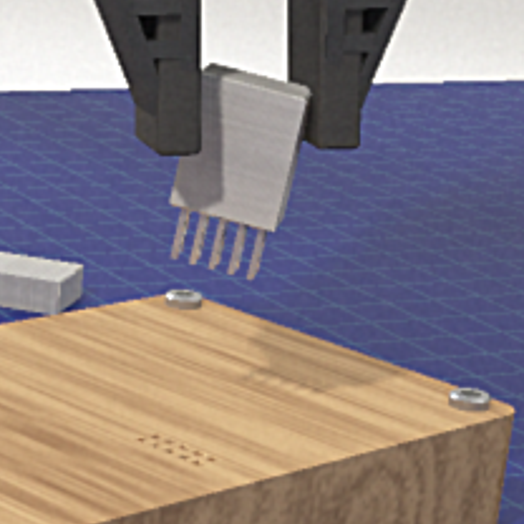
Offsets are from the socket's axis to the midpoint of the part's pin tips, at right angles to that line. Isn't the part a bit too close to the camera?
No
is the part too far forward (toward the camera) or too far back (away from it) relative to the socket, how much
too far back, 12.6 mm
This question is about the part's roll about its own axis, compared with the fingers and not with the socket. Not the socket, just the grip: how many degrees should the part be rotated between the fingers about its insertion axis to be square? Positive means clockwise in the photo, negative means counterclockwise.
-24°
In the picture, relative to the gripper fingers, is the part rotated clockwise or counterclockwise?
It's rotated clockwise.
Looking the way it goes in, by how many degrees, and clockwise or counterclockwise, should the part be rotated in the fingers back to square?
It should be rotated 24° counterclockwise back to square.
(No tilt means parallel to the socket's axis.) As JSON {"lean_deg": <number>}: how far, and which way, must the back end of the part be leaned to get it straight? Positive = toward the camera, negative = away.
{"lean_deg": -5}
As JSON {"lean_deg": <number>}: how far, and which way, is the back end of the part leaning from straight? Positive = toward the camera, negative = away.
{"lean_deg": 5}
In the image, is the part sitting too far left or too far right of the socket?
Right
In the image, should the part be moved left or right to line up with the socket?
Left
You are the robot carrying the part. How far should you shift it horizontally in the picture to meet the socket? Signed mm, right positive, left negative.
-2.3 mm
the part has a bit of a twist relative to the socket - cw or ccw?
ccw
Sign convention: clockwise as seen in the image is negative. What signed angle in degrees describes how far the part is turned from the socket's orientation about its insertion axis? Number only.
32
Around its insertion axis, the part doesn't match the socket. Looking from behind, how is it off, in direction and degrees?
Counter-clockwise by 32°
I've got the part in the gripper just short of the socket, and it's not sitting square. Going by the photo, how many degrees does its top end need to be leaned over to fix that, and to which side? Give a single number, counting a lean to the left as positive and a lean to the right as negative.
7°
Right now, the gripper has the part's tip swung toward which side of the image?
Left
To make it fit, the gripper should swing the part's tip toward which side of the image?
Right
